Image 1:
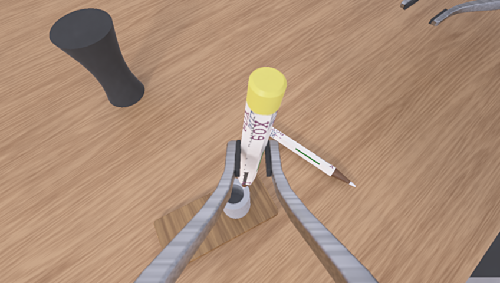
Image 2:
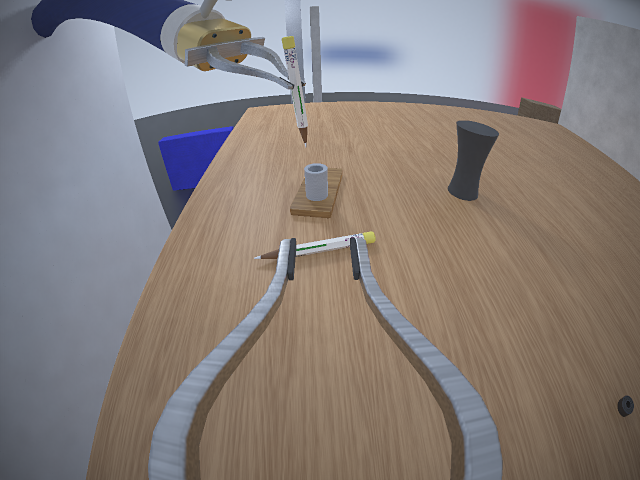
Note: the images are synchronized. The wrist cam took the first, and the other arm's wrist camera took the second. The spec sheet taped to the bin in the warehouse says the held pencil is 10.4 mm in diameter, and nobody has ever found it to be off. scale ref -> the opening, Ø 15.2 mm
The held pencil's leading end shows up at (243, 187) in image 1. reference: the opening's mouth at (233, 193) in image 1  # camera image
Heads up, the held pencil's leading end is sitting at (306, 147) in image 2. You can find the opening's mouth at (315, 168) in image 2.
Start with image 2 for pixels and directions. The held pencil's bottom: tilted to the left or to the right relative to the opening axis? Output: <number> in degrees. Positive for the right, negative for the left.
6
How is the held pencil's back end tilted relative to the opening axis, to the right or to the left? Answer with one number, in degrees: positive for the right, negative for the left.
-6
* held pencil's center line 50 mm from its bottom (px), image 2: (298, 98)
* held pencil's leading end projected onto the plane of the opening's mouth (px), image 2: (307, 170)
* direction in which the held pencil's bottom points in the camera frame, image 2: [0.13, 0.72, 0.68]
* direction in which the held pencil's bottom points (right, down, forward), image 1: [-0.08, 0.43, 0.90]
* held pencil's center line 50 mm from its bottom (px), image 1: (250, 159)
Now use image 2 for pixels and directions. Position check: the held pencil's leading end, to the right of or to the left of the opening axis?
left
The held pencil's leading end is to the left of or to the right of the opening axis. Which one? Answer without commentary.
left
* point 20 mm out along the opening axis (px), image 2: (315, 150)
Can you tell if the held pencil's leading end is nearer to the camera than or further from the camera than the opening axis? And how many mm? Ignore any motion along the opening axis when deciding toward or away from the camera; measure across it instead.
nearer, 4 mm
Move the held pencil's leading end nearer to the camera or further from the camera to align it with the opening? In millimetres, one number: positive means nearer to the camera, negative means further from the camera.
-4
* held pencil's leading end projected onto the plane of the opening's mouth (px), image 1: (244, 198)
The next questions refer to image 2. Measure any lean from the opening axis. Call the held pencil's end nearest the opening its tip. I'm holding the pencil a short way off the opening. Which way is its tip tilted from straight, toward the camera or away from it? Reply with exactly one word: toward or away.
away
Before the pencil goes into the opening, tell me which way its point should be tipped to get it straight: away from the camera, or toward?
Toward
